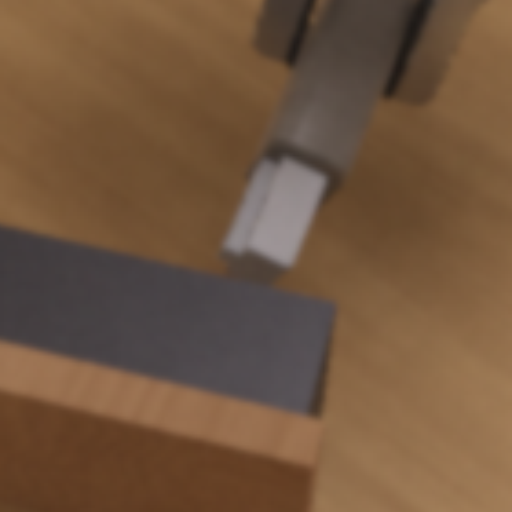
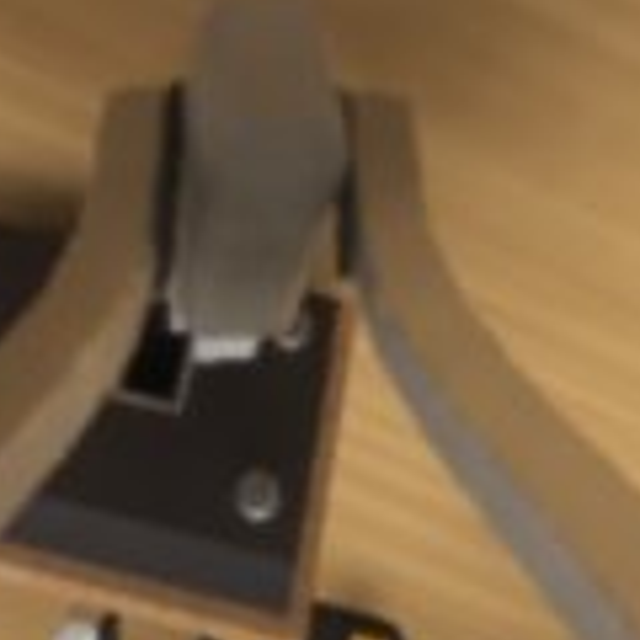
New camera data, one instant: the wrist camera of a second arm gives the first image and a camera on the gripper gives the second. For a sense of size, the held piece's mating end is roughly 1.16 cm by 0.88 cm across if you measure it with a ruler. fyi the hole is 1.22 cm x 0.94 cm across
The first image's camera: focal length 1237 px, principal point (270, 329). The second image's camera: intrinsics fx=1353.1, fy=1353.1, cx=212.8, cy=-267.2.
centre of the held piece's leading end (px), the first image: (256, 270)
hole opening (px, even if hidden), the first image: (180, 338)
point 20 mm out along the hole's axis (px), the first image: (220, 218)
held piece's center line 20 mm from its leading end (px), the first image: (305, 152)
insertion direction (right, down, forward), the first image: [-0.25, 0.85, -0.46]
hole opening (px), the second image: (159, 348)
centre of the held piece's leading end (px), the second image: (218, 305)
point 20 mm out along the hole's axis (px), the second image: (156, 260)
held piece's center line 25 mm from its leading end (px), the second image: (239, 212)
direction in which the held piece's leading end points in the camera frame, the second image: [-0.08, 0.68, 0.73]
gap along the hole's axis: 13 mm
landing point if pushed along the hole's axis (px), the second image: (216, 361)
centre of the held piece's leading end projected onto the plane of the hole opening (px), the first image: (231, 351)
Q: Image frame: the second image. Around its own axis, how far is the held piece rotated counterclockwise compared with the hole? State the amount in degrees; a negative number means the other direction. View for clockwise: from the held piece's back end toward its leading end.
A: 19
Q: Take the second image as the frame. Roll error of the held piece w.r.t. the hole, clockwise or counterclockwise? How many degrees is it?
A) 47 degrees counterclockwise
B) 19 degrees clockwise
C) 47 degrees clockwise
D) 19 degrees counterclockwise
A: D
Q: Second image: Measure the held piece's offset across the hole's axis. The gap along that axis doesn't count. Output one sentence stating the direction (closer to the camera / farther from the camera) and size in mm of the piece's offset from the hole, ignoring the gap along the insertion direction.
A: The piece is 2 mm closer to the camera.
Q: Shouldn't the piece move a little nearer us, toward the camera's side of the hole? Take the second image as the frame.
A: No
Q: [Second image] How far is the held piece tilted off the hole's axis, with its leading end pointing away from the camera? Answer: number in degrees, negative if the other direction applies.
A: 8
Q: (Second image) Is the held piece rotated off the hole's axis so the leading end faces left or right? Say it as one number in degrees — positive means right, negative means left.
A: -4
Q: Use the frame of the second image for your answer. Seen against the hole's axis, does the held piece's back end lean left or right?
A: right
